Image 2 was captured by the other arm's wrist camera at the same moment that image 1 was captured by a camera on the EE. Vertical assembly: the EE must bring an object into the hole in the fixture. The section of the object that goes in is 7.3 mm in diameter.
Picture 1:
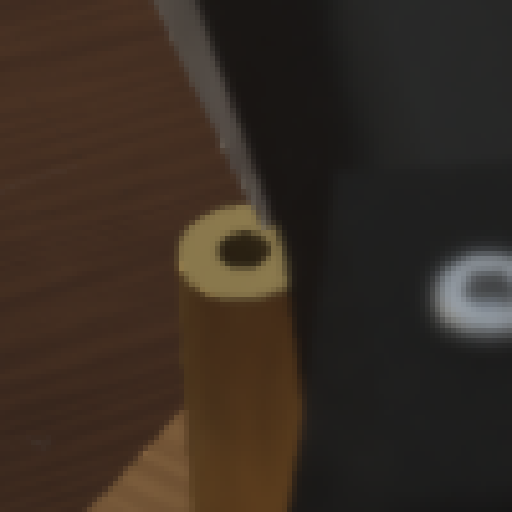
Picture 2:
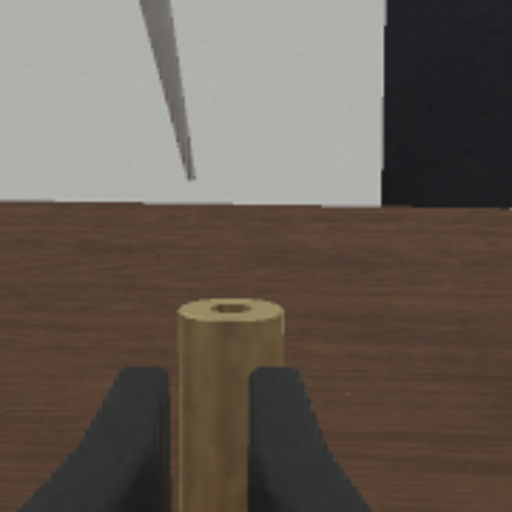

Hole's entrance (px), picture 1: (243, 250)
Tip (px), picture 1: (266, 225)
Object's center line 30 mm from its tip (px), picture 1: (205, 59)
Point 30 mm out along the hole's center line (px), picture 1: (240, 103)
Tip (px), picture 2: (191, 180)
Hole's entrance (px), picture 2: (230, 308)
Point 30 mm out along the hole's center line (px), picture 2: (230, 143)
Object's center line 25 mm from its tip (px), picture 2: (160, 30)
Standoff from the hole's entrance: 25.4 mm
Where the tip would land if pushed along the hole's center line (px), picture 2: (192, 330)
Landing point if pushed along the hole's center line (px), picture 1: (267, 346)
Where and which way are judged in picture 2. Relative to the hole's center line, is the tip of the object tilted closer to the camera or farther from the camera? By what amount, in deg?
Closer, 6.5°
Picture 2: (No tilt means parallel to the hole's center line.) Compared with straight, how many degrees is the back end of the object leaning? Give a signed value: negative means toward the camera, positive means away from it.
+6.5°
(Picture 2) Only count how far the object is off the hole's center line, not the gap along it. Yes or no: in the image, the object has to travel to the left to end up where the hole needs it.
No
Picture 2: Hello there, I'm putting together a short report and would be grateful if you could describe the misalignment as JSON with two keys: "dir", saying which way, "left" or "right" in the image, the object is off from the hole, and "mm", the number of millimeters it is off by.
{"dir": "left", "mm": 6.7}
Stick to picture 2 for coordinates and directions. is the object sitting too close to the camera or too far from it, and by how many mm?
too close to the camera, 17.7 mm
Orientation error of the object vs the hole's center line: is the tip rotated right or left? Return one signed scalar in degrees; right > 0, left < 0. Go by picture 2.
11.3
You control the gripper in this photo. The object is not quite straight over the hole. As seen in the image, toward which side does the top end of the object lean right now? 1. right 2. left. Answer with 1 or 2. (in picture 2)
2
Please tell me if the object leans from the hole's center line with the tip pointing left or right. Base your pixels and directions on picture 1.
Right
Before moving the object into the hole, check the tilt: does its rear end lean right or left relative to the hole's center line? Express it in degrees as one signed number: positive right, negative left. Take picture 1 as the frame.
-13.1
